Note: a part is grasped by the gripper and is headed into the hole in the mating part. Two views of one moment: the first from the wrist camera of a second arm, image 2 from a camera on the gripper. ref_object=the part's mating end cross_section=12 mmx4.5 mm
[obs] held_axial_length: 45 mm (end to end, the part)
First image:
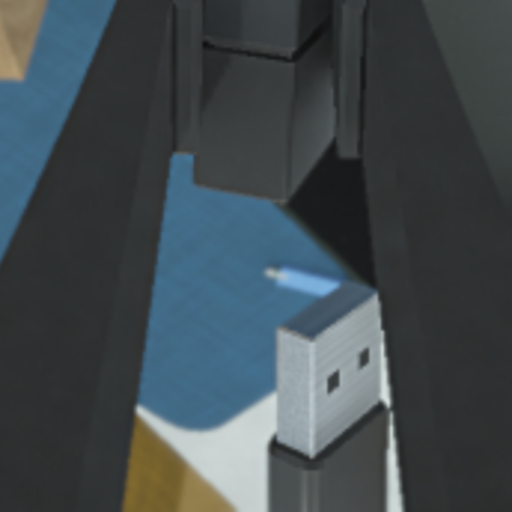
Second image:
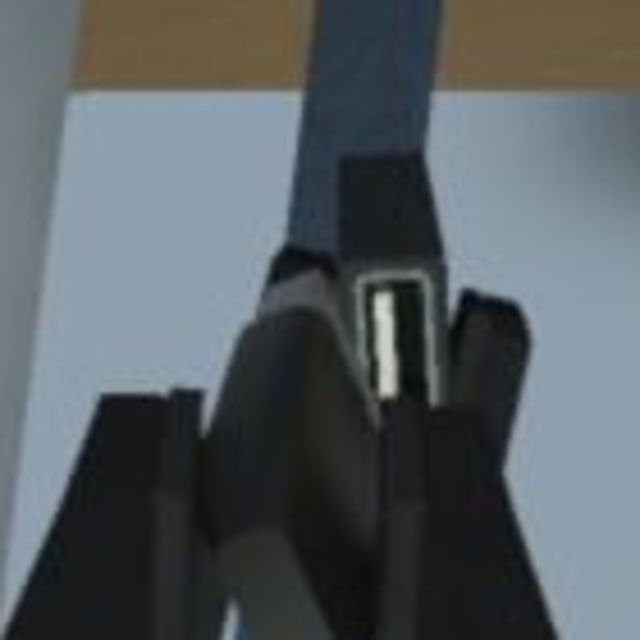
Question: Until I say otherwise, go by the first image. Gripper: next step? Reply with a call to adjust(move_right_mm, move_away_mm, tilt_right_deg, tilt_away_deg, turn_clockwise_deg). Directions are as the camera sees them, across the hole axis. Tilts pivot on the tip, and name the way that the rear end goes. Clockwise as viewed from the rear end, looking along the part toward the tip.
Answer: adjust(-7.1, -4.3, -3, 1, 20)
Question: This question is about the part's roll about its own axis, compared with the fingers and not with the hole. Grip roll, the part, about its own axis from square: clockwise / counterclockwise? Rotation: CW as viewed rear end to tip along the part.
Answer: Counterclockwise
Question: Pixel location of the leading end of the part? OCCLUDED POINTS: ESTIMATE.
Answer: (330, 308)
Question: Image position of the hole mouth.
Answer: (266, 161)
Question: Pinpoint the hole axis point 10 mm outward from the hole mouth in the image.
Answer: (260, 261)
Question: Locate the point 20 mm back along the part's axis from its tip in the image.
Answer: (329, 495)
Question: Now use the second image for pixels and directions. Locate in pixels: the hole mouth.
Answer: (396, 351)
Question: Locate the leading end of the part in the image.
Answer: (323, 349)
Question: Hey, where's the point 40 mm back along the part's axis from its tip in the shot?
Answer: (281, 569)
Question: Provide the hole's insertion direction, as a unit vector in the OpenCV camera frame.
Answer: [0.00, -0.23, 0.97]
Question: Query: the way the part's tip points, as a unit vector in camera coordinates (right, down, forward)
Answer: [0.06, -0.24, 0.97]
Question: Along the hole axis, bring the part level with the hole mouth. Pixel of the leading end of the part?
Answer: (323, 287)
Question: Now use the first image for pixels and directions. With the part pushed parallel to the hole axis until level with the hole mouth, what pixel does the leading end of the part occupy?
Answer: (341, 148)
